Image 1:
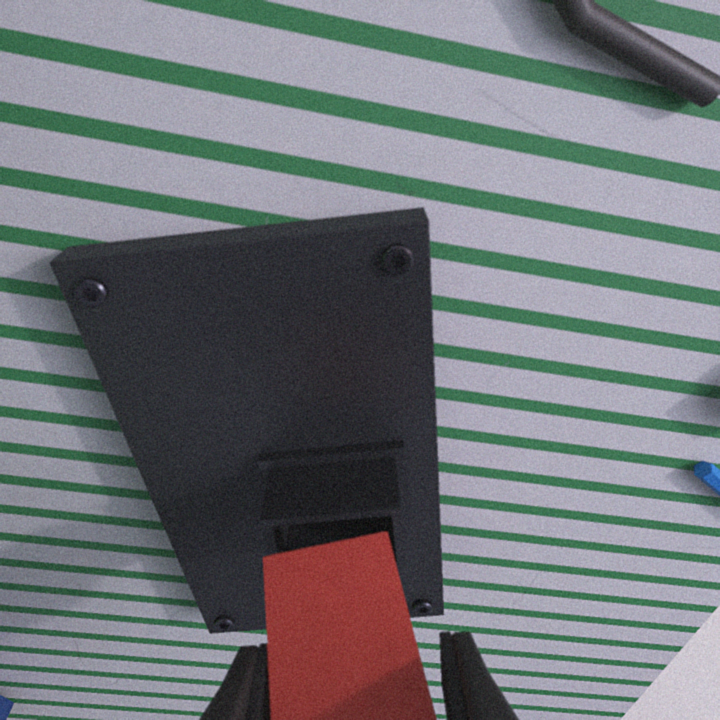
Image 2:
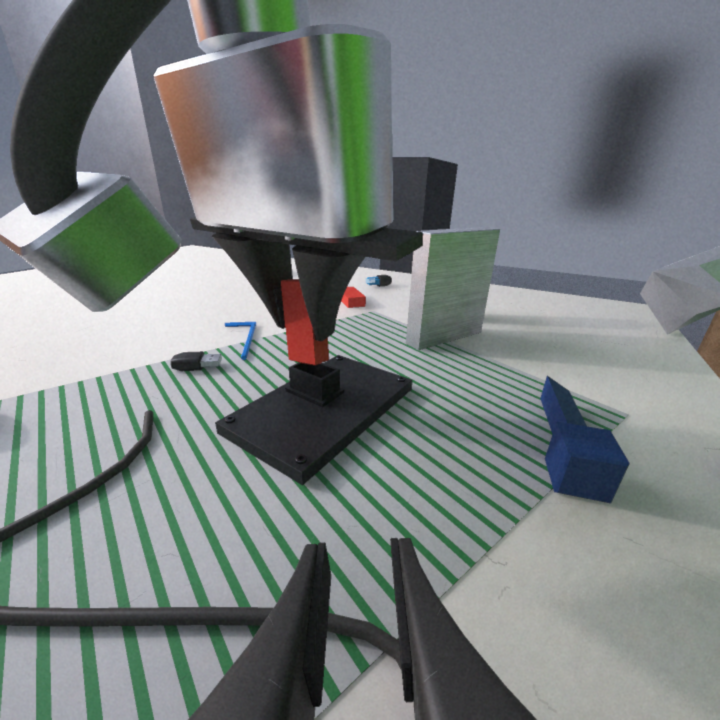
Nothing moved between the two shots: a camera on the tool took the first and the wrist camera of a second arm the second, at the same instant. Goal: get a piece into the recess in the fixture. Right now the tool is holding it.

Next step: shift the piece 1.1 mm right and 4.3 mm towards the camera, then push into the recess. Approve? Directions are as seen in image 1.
Not yet. That move goes the wrong way. Tilt the piece's back end 10° left and 5° towards the camera, pivoting on its leading end. Move the piece 1.1 mm right and 4.3 mm away from the camera. Then slide it straight in.
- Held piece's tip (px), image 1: (329, 561)
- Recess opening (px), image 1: (335, 544)
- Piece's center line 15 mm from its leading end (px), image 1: (343, 649)
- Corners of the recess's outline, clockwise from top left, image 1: (270, 526), (392, 515), (397, 562), (283, 571)
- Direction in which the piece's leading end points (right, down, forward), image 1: [-0.18, -0.60, 0.78]
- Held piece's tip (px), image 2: (309, 360)
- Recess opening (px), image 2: (314, 368)
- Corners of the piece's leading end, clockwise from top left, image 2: (290, 360), (303, 356), (328, 360), (315, 365)
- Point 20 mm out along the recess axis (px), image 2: (312, 336)
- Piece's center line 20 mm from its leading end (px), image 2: (306, 325)
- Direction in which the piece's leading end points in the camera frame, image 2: [0.04, 0.96, 0.28]
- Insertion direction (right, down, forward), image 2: [-0.02, 0.90, 0.44]
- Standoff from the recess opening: 7.0 mm
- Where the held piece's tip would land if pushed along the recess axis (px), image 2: (309, 371)
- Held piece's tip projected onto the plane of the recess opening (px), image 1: (330, 528)
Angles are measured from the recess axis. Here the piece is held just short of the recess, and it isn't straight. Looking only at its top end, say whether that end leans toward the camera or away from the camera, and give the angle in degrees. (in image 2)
Away from the camera, 11°
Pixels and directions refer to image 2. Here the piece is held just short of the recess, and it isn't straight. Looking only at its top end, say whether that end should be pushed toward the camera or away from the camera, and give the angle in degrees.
Toward the camera, 11°
